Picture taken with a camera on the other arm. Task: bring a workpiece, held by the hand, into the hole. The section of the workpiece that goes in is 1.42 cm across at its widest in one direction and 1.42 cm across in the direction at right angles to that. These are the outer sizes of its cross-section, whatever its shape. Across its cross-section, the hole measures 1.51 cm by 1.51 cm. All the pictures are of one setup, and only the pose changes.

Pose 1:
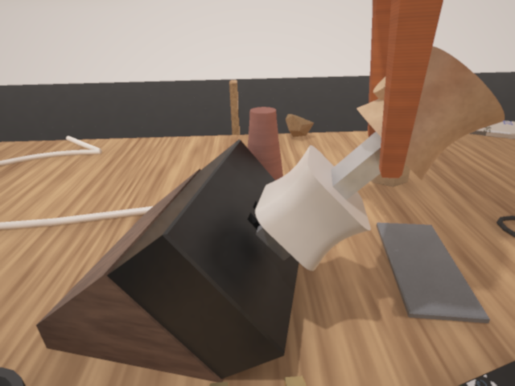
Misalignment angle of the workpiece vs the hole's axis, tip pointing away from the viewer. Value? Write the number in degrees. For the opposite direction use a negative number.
-3
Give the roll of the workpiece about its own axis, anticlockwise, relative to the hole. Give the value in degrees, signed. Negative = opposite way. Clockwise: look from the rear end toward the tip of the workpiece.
-3
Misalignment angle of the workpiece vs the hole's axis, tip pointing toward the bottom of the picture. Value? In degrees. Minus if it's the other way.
8
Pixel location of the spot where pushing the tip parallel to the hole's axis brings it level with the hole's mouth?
(261, 244)
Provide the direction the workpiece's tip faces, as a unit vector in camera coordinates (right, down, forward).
[-0.68, 0.62, 0.38]

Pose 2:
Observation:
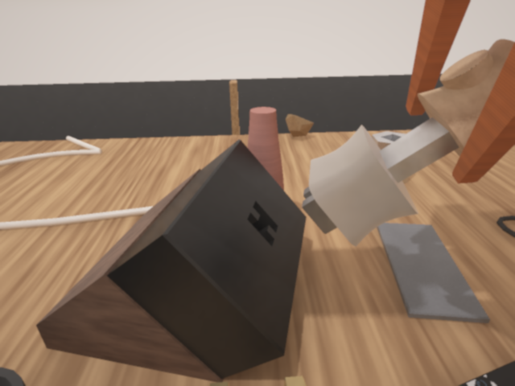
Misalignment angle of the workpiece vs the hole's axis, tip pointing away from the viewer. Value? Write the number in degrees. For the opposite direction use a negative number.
-2
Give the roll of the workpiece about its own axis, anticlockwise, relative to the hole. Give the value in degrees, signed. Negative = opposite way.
1
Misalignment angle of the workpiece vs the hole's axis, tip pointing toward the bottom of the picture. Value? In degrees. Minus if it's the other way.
1
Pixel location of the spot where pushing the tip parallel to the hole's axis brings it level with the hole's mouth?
(274, 234)
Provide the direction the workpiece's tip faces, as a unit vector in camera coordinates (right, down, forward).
[-0.75, 0.52, 0.41]

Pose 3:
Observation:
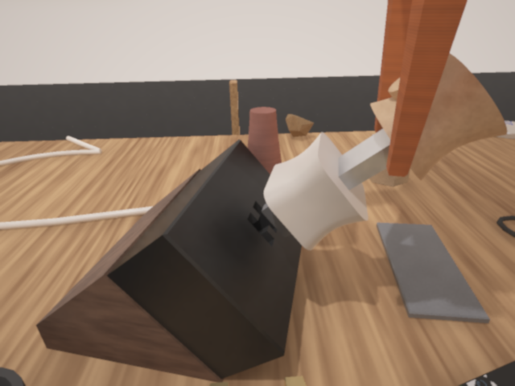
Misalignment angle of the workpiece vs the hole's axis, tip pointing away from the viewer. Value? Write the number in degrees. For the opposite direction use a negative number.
0
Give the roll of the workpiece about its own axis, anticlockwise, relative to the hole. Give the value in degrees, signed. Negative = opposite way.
0
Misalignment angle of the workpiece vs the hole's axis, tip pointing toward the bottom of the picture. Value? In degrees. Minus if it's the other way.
0
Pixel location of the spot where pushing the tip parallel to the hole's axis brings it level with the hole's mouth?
(263, 222)
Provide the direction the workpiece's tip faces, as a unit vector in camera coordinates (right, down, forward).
[-0.74, 0.51, 0.45]

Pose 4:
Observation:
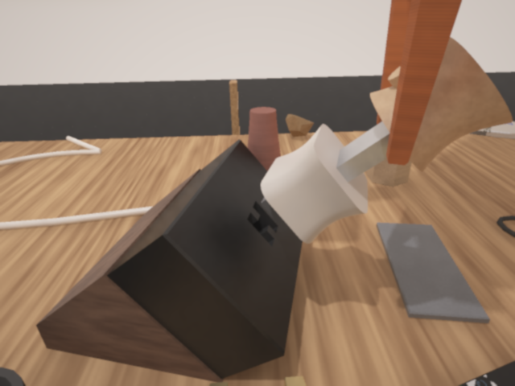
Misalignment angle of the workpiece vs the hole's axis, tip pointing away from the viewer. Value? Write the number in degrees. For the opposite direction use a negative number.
3
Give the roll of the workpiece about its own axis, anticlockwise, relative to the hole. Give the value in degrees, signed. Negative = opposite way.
-3
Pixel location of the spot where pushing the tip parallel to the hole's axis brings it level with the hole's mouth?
(259, 218)
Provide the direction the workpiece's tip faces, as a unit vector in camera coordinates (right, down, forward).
[-0.71, 0.50, 0.49]

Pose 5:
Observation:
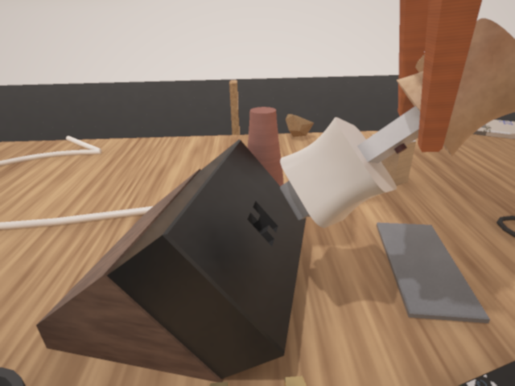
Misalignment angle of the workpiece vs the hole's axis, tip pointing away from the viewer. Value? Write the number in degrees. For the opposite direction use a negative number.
1
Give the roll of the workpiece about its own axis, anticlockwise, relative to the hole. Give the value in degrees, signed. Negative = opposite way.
-29
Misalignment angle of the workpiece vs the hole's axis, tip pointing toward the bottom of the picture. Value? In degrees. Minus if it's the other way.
1
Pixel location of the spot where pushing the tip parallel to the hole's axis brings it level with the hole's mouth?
(263, 222)
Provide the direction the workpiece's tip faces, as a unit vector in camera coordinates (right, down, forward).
[-0.72, 0.52, 0.45]

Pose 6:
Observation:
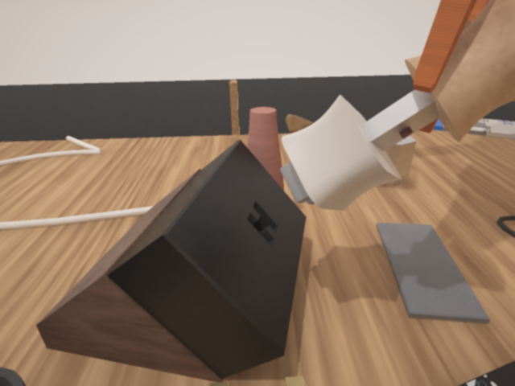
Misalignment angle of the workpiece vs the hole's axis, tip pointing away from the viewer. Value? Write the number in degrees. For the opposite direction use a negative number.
-1
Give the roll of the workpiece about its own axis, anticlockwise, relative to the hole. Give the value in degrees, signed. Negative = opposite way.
-37
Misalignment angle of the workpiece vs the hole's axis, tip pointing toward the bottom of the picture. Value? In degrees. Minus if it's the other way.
-1
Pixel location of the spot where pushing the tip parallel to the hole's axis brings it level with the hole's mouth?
(254, 214)
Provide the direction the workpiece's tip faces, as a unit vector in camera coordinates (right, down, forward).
[-0.75, 0.50, 0.44]
